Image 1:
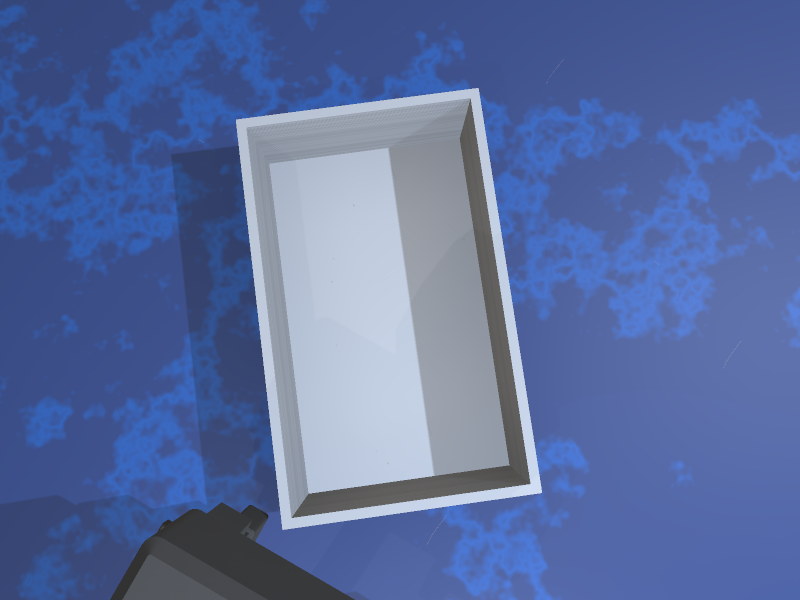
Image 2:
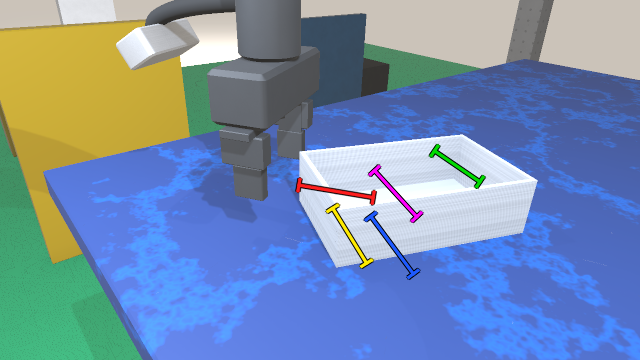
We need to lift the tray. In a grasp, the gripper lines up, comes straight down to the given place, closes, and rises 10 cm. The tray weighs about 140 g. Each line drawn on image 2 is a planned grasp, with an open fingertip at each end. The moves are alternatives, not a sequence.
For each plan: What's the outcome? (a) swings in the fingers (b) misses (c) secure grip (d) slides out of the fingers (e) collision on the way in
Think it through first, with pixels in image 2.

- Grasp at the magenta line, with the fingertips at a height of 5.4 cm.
Open fingertips: [374, 170] and [416, 216]
Way in: clear.
Between the pads: nothing. They close 0.4 cm short of it.
Answer: b

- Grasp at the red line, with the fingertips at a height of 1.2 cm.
Open fingertips: [298, 185] and [373, 197]
Way in: clear.
The fingers overlap it by 3.8 cm from their tips.
Width at the pads: 3.7 cm
Once gripped, the pads press on it about 15° from head-on.
Weight: about 140 g
Center of mass: [407, 198], 8.5 cm horizontally from the middle of where it's gripped
The pads can hold that.
Answer: c

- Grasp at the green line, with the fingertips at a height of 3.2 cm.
Open fingertips: [434, 150] and [479, 181]
Way in: clear.
The fingers overlap it by 1.8 cm from their tips.
Width at the pads: 0.6 cm
Once gripped, the pads press on it head-on.
Weight: about 140 g
Center of mass: [407, 198], 7.8 cm horizontally from the middle of where it's gripped
The pads can hold that.
Answer: c

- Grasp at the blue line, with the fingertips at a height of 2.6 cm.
Open fingertips: [370, 216] and [413, 273]
Way in: clear.
The fingers overlap it by 2.4 cm from their tips.
Width at the pads: 0.6 cm
Once gripped, the pads press on it head-on.
Weight: about 140 g
Center of mass: [407, 198], 7.0 cm horizontally from the middle of where it's gripped
The pads can hold that.
Answer: c
